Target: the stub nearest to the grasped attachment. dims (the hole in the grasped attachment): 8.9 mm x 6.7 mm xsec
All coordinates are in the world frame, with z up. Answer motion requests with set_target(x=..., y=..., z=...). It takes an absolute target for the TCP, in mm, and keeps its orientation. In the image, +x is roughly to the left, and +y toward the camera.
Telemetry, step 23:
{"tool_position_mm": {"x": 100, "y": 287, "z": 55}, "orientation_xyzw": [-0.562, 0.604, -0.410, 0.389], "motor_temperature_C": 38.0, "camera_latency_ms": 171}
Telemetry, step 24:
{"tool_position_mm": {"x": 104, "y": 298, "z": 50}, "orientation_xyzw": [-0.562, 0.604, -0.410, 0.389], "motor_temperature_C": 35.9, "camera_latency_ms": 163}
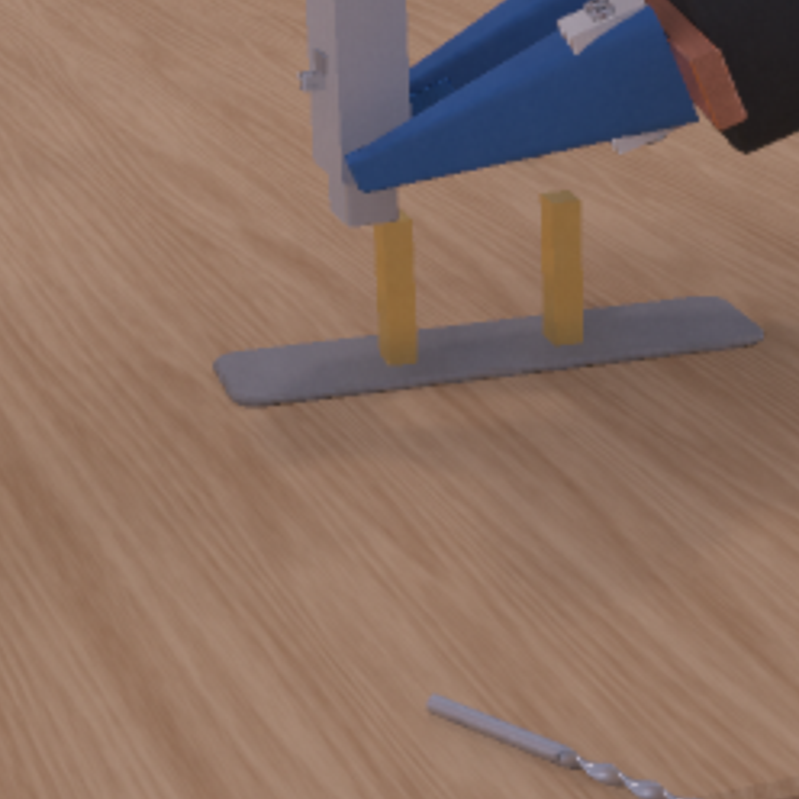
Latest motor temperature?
35.9 C

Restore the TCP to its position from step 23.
set_target(x=100, y=287, z=55)
